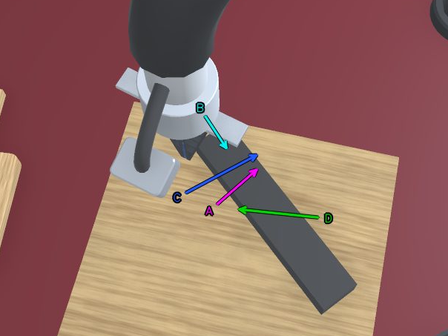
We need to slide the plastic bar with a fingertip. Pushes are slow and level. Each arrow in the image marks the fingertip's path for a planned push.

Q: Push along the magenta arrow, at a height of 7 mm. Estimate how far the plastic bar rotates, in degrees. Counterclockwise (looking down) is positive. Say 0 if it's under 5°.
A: -24
